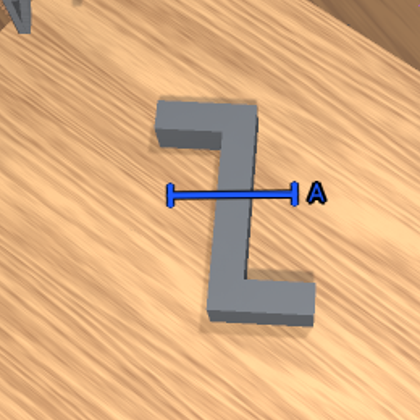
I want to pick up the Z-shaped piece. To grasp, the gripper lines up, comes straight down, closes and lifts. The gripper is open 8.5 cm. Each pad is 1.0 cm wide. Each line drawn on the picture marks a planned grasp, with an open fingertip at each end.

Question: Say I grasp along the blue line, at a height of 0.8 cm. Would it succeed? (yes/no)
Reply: yes
